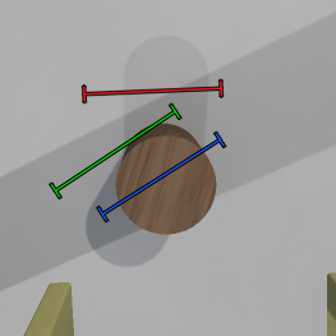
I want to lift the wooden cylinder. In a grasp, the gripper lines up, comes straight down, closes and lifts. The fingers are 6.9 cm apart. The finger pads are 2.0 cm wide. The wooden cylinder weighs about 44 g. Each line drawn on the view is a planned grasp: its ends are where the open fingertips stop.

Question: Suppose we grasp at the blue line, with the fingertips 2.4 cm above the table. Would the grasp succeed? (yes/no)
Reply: yes
